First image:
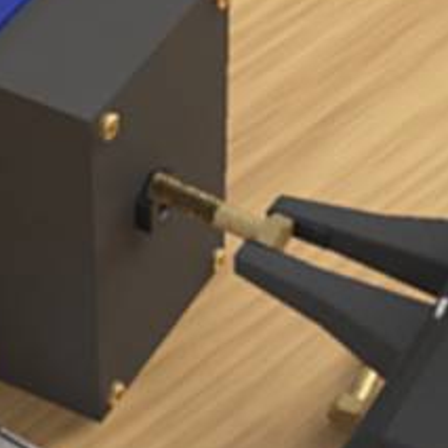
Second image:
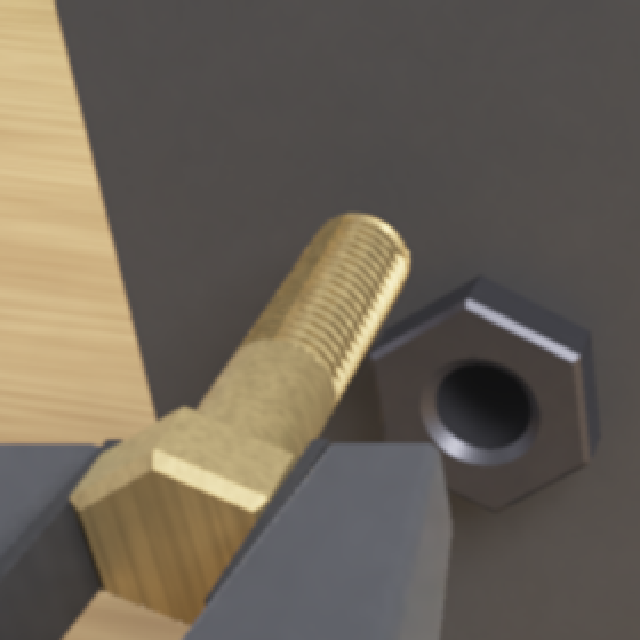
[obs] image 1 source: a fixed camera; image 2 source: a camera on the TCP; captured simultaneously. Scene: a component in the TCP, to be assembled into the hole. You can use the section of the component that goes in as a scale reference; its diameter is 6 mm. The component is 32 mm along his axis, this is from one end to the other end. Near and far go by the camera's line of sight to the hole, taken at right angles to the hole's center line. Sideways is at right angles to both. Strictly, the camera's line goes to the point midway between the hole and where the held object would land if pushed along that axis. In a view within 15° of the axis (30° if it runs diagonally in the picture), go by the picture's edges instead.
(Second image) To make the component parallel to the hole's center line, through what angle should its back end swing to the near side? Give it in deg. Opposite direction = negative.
4
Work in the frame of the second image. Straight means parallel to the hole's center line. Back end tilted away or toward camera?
away
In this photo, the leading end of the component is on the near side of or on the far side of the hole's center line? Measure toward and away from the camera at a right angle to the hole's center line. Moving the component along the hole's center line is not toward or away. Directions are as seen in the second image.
Near side
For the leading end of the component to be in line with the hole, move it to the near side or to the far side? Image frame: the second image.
Far side
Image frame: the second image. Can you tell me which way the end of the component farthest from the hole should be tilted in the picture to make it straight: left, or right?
Left
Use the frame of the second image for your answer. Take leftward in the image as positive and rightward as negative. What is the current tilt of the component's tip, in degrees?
2°
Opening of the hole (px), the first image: (166, 203)
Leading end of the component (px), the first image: (154, 184)
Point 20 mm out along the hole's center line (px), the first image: (244, 233)
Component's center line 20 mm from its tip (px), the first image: (233, 220)
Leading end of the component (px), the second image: (363, 255)
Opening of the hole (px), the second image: (480, 412)
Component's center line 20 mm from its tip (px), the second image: (261, 419)
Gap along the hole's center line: 0.4 mm
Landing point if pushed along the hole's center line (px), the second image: (365, 253)
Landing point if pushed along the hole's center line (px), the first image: (153, 184)
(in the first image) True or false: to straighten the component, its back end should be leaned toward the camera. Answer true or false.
true
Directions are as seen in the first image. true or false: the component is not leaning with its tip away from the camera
true
